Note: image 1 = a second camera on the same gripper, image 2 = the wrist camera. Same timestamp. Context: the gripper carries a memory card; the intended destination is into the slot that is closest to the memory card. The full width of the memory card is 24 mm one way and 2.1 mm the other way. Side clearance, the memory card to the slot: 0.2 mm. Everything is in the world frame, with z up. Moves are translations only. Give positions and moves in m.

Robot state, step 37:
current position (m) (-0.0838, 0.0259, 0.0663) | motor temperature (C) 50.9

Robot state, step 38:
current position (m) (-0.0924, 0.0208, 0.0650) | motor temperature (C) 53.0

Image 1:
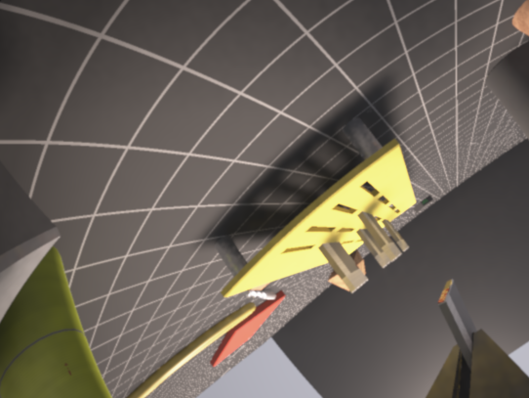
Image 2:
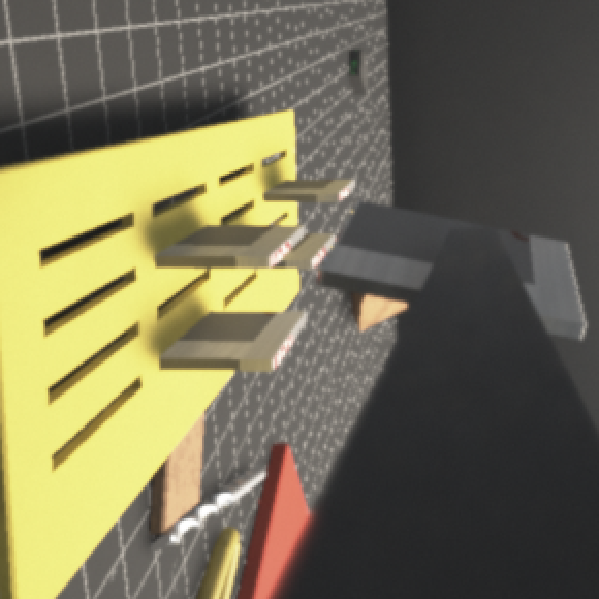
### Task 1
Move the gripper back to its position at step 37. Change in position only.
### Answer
(0.0086, 0.0051, 0.0013)

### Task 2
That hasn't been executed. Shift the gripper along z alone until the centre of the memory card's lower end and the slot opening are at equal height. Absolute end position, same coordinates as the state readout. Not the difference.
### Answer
(-0.0924, 0.0208, 0.0309)
